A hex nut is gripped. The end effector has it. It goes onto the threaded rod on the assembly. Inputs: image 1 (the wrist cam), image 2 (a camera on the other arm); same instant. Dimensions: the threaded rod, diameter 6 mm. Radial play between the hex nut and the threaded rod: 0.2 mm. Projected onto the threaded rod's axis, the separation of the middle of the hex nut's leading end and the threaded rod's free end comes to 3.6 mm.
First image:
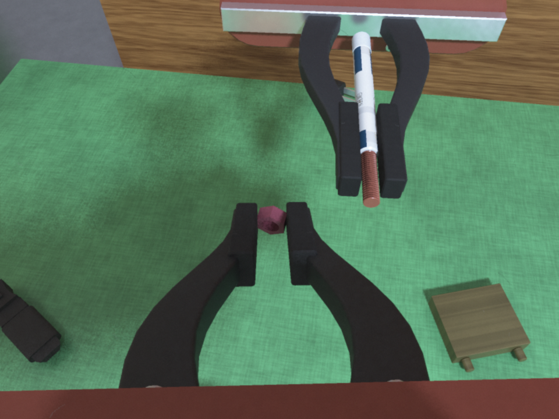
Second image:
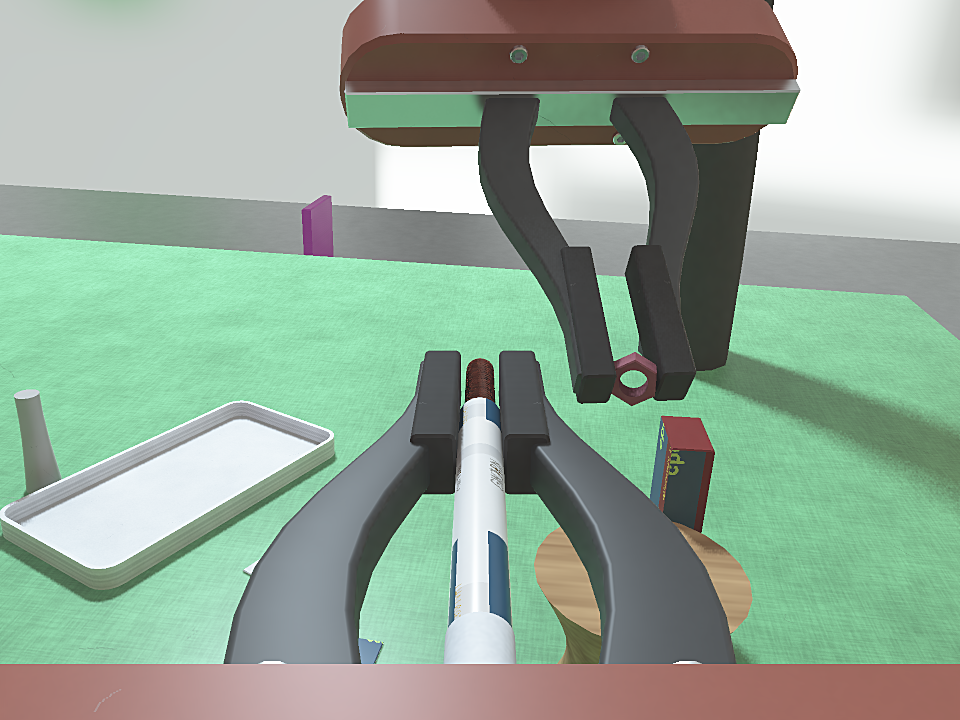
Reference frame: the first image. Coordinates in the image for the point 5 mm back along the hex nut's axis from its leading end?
[270, 225]
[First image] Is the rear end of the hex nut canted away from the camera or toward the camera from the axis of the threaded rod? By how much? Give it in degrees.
toward, 0.8°
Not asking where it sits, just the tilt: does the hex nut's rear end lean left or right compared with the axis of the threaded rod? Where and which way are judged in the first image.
left
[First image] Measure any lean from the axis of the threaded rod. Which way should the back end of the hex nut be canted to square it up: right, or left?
It should be canted right.
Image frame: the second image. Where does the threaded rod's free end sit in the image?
[479, 370]
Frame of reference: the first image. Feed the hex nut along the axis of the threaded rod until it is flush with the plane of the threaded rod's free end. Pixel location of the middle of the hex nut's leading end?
[274, 205]
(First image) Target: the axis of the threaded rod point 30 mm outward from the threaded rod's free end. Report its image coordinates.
[376, 281]
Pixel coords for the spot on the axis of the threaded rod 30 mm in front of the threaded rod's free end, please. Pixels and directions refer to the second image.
[479, 324]
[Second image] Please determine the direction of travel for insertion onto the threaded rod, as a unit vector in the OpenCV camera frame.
[0.00, 0.37, -0.93]
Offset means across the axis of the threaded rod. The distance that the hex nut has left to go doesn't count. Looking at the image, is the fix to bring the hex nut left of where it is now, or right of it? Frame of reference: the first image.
The fix is to bring it right.
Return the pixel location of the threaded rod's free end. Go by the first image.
[371, 203]
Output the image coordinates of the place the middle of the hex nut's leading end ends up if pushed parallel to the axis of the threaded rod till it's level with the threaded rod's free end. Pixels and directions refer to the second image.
[636, 390]
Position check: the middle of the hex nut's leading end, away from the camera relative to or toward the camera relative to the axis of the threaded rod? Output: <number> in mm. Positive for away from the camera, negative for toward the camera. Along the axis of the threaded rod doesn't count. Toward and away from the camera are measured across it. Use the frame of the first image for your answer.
+2.2
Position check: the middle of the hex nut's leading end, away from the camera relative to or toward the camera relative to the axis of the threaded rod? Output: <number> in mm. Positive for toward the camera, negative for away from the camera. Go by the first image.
-2.2
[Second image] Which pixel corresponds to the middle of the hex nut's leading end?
[633, 383]
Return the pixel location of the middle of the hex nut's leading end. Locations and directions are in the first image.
[273, 214]
